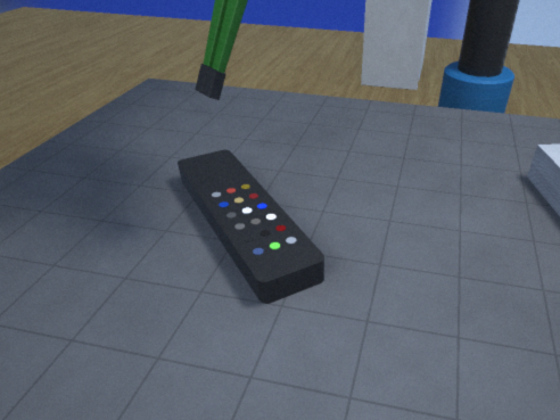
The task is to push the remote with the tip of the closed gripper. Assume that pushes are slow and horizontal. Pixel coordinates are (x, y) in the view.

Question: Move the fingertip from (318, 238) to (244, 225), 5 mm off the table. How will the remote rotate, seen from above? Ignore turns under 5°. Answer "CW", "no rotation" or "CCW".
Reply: CW
